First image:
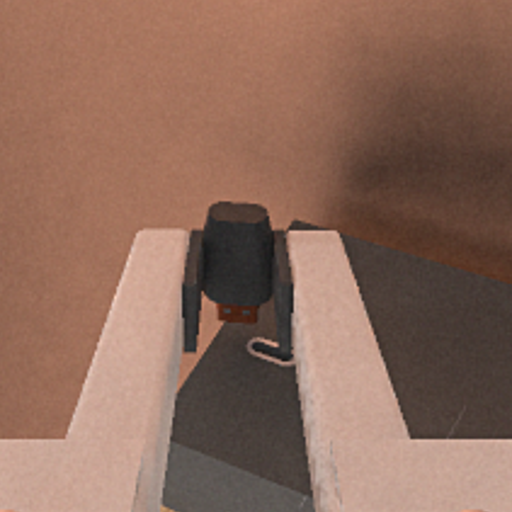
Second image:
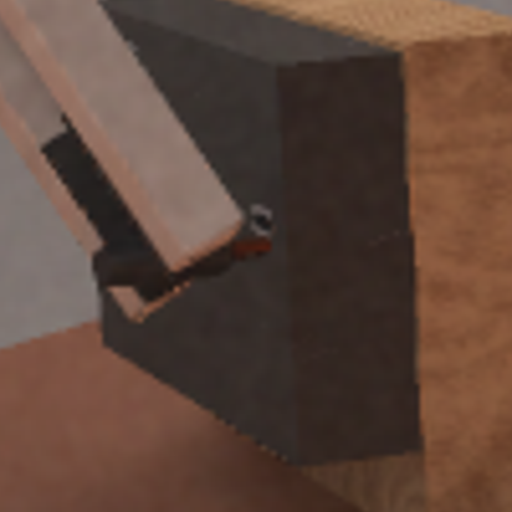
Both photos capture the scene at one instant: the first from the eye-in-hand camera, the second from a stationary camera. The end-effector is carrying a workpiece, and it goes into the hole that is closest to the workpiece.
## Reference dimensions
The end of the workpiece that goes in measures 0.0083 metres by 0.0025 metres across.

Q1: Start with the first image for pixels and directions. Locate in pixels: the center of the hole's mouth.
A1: (272, 351)
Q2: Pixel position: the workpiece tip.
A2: (237, 319)
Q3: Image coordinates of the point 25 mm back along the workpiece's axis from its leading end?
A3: (237, 221)
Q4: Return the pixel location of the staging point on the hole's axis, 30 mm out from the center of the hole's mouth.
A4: (276, 233)
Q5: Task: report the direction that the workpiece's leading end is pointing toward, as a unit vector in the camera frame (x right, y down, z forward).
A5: [0.00, 0.80, 0.60]
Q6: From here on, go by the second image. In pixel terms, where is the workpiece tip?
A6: (264, 247)
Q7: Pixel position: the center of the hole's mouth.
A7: (262, 221)
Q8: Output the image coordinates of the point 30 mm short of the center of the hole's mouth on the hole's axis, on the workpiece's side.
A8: (84, 241)
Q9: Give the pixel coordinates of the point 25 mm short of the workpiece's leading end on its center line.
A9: (114, 264)
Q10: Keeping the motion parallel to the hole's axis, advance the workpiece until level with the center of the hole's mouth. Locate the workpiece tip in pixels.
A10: (280, 245)
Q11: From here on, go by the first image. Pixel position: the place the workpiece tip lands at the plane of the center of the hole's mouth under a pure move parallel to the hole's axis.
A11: (237, 328)
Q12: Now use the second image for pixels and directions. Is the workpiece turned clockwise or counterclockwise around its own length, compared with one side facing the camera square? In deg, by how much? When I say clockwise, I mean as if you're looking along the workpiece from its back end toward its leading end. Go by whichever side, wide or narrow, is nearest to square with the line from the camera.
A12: Hard to tell from this view: somewhere between 9° clockwise and 37° counterclockwise. A closer look or another angle would help.
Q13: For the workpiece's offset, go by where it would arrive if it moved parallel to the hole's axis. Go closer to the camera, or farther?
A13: Farther.
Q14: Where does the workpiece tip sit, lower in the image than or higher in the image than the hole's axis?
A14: lower
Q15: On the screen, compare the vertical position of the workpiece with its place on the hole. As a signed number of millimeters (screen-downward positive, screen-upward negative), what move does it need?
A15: -4 mm
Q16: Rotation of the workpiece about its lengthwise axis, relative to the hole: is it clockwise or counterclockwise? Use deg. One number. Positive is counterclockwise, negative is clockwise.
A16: 19
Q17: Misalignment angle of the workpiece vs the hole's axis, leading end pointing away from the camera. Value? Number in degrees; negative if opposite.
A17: 0
